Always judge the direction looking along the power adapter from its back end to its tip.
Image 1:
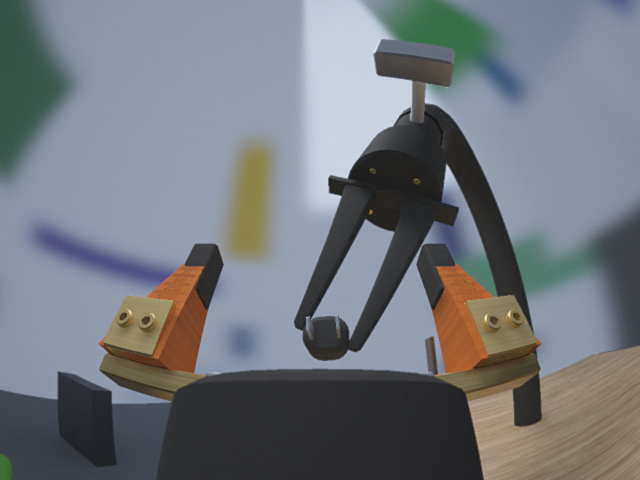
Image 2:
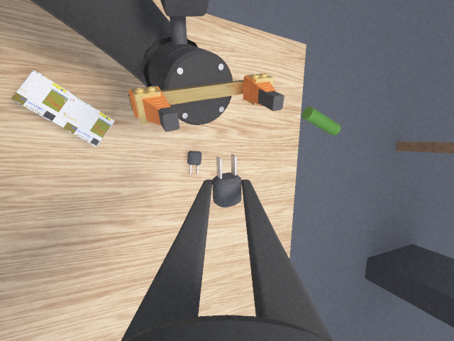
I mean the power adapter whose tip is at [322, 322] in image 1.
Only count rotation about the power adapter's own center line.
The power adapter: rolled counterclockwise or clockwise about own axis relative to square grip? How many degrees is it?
clockwise, 27°
